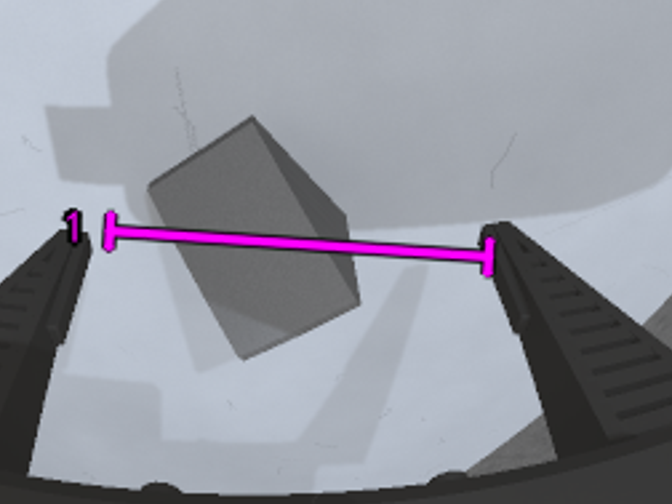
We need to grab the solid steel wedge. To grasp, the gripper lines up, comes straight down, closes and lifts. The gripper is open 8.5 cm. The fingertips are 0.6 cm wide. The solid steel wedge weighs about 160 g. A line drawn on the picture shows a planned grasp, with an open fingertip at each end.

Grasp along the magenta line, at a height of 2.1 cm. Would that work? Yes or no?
No
